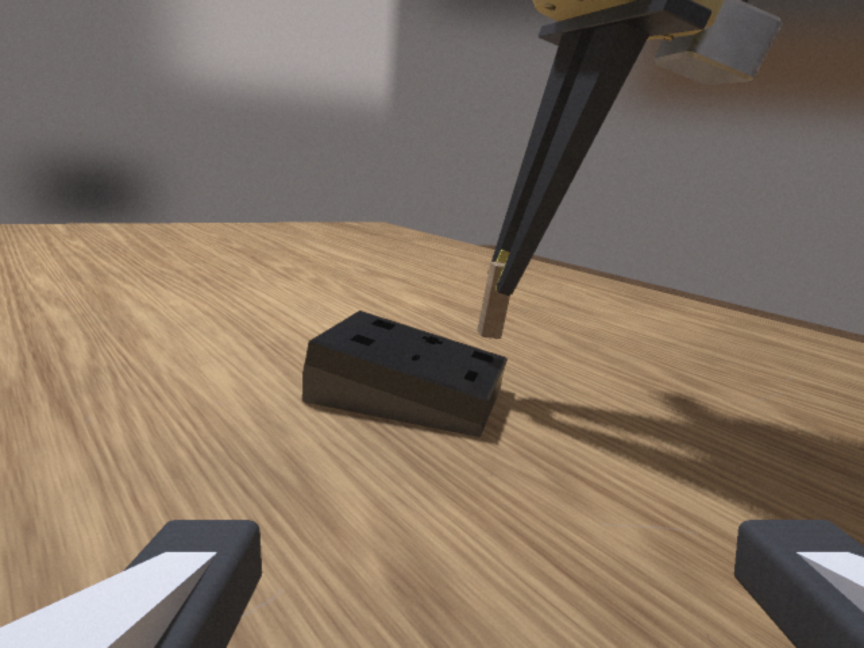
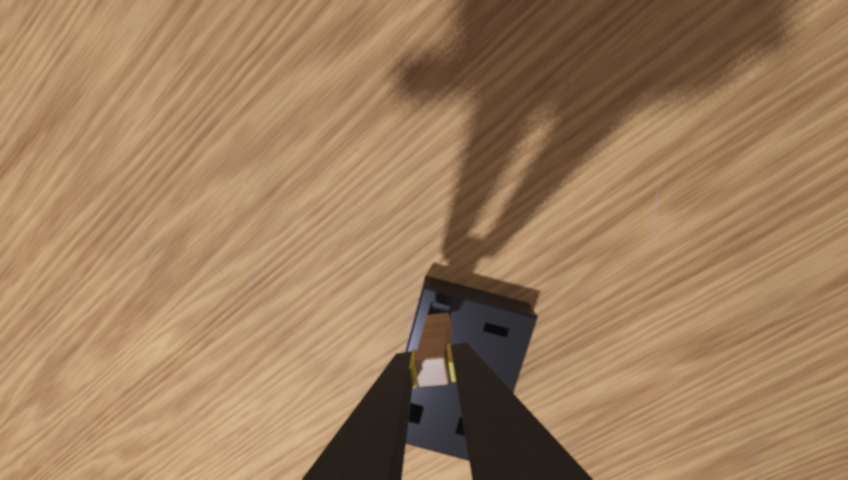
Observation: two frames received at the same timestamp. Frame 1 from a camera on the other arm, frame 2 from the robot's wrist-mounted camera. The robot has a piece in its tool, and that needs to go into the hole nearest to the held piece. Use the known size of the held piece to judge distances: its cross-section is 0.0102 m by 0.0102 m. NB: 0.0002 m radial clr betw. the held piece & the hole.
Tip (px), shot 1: (488, 335)
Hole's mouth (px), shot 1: (482, 356)
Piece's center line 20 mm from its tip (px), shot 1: (496, 296)
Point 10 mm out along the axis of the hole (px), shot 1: (487, 338)
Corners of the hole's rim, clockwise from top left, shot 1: (474, 350), (494, 356), (491, 363), (470, 356)
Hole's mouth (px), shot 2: (439, 314)
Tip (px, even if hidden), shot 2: (439, 324)
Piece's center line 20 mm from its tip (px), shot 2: (435, 348)
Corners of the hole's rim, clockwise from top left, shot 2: (431, 301), (452, 307), (446, 327), (425, 322)
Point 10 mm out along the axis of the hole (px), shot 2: (438, 322)
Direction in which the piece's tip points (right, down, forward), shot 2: [0.11, -0.18, 0.98]
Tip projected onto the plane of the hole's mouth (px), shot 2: (439, 314)
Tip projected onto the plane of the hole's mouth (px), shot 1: (482, 356)
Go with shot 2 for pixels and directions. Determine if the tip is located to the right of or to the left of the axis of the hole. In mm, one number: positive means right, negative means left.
0.2
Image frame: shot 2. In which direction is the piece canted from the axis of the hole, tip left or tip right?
Right
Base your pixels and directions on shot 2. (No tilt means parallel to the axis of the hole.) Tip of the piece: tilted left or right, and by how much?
Right by 4°
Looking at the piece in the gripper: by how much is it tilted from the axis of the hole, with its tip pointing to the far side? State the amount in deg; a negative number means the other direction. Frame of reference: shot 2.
-4
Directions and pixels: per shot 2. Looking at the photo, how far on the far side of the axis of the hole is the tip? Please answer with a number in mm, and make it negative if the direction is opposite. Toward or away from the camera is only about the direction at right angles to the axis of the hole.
0.0
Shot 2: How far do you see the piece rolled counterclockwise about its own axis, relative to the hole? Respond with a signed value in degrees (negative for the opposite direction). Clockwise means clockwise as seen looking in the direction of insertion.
24
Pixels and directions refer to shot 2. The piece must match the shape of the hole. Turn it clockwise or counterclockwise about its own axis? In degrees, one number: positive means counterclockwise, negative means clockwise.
-24
